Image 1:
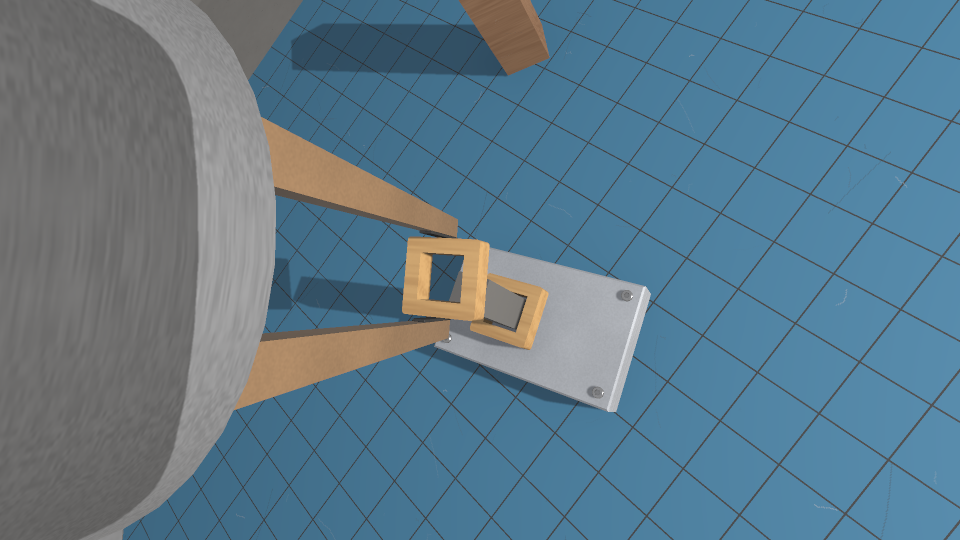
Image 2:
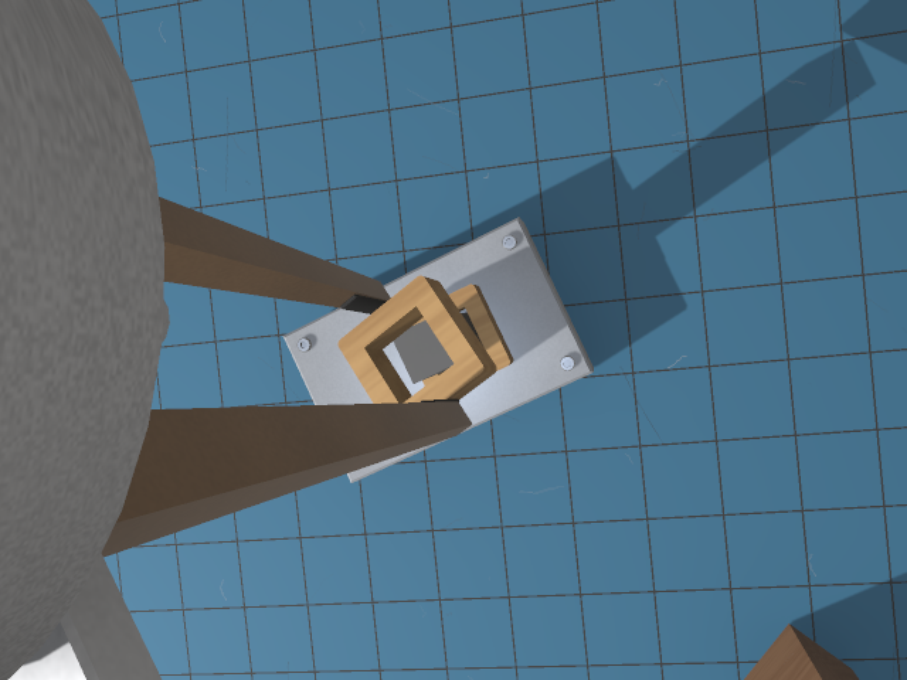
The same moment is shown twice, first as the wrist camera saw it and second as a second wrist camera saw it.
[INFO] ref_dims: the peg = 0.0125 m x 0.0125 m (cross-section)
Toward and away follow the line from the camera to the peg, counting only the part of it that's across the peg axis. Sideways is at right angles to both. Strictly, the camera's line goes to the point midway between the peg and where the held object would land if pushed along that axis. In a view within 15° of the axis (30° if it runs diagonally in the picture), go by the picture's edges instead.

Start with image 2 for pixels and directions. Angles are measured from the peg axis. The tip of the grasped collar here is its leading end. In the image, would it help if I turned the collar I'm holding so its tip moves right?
No
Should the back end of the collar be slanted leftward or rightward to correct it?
It should be slanted rightward.
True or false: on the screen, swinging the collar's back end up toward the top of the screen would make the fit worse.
True
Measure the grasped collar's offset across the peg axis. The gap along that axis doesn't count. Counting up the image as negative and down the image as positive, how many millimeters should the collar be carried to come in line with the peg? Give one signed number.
-1.1 mm
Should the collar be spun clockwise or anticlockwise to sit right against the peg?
clockwise
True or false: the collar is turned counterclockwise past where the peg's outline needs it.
True
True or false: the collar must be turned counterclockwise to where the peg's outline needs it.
False
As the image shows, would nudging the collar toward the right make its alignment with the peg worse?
Yes
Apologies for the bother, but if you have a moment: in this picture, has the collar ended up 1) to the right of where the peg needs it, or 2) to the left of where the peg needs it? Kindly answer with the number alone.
1
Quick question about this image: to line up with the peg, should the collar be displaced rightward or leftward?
It should be displaced leftward.
